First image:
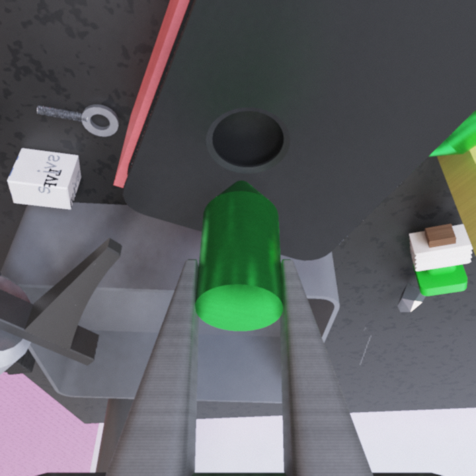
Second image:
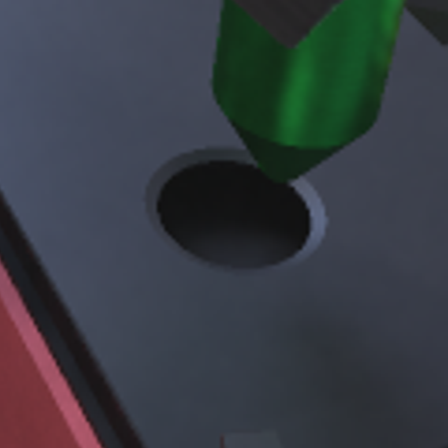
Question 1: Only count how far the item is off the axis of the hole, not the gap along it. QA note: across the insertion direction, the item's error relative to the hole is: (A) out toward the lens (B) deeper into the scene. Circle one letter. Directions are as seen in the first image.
B
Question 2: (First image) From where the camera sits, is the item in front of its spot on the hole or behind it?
behind
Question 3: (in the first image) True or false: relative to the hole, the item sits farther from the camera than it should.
True
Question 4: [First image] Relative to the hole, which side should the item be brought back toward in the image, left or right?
Right
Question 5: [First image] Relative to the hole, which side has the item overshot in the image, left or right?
Left
